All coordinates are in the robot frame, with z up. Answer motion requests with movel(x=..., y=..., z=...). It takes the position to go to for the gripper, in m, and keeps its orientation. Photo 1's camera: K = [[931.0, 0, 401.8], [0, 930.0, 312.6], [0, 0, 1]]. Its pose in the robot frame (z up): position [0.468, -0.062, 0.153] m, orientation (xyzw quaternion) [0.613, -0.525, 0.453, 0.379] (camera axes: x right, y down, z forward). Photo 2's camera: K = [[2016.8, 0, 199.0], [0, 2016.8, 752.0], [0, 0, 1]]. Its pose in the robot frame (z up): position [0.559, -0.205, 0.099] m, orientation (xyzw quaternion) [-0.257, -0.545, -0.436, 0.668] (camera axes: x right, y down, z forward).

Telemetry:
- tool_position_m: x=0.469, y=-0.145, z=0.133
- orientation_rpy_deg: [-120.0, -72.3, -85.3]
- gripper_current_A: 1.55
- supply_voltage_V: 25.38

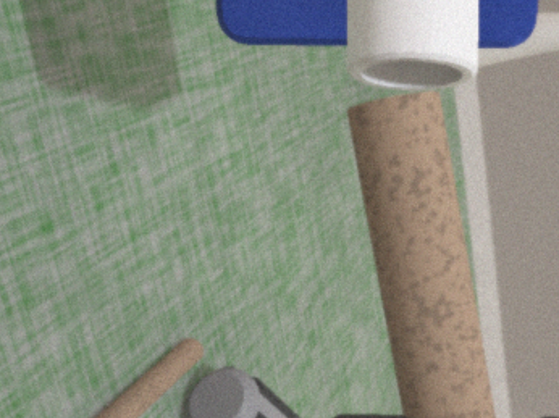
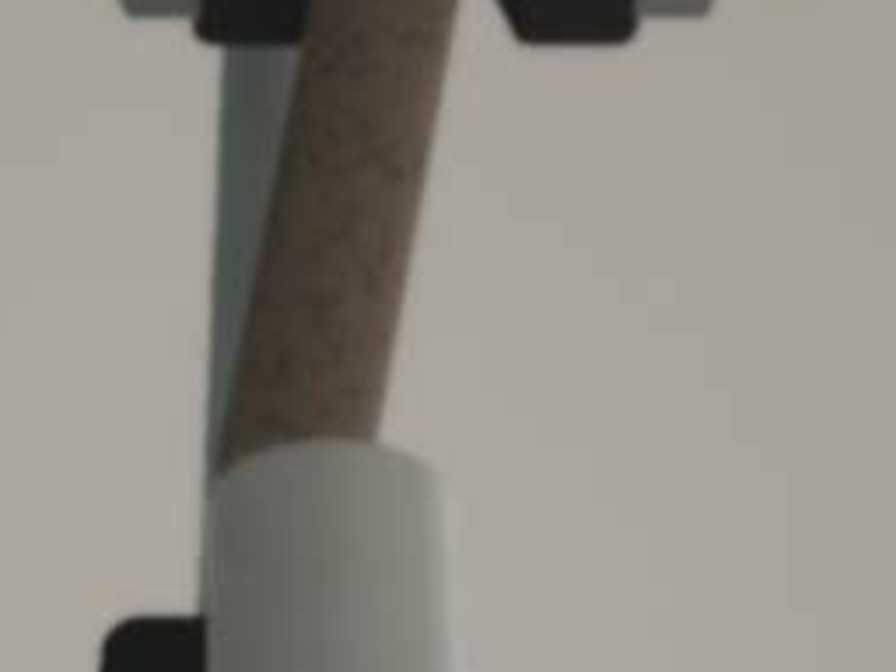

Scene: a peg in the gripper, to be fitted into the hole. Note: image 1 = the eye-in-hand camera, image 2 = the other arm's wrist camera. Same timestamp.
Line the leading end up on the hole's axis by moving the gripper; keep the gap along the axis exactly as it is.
movel(x=0.470, y=-0.150, z=0.133)
